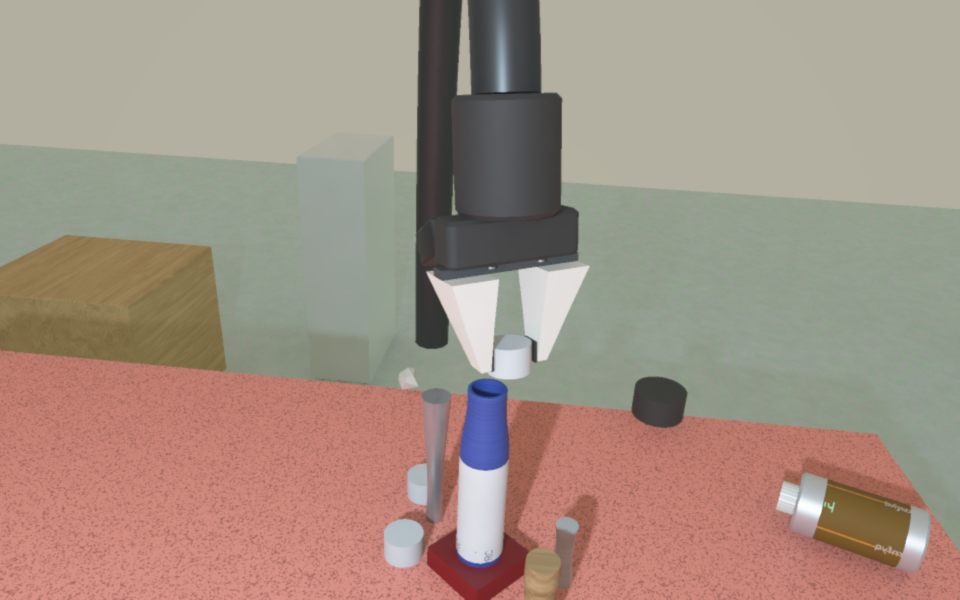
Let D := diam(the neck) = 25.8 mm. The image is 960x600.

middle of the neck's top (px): (487, 388)
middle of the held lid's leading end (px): (508, 370)
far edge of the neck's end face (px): (488, 378)
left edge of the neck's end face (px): (468, 387)
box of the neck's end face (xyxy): [468, 378, 506, 398]
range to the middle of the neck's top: 44.7 cm
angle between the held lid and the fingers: 0 degrees

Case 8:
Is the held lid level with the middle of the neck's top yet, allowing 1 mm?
no
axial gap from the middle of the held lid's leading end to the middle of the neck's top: 10 mm
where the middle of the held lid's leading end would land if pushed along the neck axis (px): (508, 384)

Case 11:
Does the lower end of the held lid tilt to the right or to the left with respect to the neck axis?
right

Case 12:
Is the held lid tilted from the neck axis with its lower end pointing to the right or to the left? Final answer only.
right

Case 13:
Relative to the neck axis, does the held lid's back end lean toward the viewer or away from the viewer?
away

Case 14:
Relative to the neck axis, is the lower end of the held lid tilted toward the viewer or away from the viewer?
toward

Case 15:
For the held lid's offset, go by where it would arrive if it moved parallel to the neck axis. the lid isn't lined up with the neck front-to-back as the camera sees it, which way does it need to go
forward, toward the camera
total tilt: 8 degrees
